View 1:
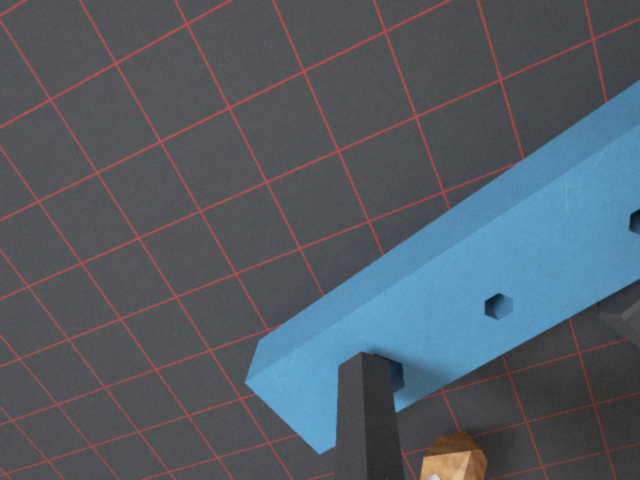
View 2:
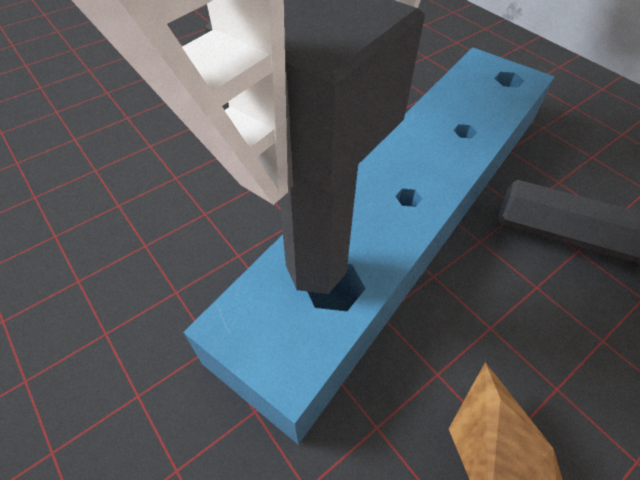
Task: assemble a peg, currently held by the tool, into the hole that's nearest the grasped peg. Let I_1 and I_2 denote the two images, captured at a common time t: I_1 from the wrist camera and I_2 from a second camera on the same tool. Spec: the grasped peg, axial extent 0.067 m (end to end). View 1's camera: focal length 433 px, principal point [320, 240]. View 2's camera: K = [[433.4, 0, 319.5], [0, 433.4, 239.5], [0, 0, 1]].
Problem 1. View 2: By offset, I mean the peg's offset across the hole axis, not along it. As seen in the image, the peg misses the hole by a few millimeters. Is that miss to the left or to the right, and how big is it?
To the left, 4.9 mm
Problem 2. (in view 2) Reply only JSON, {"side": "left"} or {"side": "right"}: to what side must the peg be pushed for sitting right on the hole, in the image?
{"side": "right"}
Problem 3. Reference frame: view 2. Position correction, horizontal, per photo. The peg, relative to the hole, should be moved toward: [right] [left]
Right
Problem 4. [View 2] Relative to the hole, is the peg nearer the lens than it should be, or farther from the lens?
Farther
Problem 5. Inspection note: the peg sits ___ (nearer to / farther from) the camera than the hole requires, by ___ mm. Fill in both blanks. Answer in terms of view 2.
Farther from, 2.6 mm
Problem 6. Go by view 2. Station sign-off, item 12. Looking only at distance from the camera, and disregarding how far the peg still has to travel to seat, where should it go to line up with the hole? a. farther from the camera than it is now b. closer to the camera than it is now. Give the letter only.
b
